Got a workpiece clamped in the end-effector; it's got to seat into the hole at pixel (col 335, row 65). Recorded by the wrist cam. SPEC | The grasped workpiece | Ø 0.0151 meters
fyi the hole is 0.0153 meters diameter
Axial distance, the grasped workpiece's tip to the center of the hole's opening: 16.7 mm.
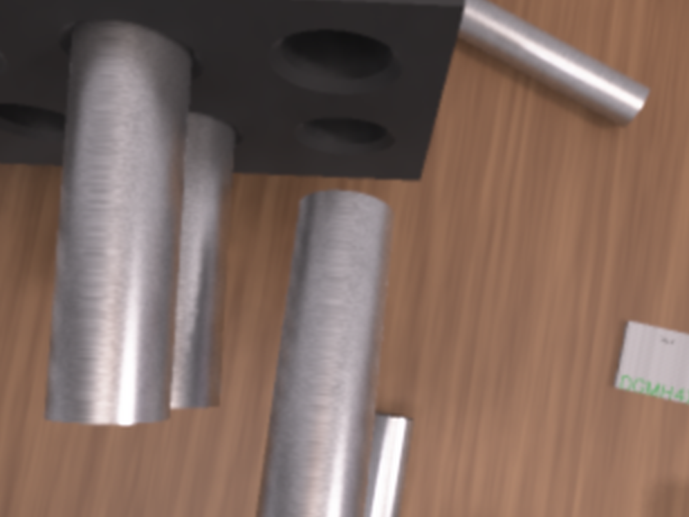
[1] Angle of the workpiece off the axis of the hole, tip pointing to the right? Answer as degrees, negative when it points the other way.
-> 4
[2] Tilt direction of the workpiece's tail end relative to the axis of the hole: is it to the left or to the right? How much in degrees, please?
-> Left, 4°
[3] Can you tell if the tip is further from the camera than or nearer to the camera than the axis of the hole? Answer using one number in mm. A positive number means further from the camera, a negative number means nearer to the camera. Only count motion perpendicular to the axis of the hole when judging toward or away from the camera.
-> 15
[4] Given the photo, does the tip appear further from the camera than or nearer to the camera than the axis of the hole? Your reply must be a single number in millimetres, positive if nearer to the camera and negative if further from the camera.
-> -15
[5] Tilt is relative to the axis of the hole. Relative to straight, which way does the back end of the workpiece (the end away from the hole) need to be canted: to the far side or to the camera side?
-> Far side
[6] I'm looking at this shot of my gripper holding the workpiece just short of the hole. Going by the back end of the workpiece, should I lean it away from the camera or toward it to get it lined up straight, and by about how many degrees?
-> Away from the camera, 9°
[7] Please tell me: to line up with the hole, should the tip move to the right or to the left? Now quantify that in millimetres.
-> Left, 3 mm
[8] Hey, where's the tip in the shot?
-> (347, 211)
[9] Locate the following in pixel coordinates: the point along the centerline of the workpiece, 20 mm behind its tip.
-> (332, 334)
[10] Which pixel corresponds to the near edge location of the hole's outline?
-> (336, 36)
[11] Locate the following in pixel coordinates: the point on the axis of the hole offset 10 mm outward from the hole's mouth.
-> (332, 136)
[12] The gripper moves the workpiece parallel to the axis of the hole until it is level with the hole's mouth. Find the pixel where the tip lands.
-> (351, 109)
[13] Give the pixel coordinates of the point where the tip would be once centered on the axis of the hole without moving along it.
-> (330, 184)
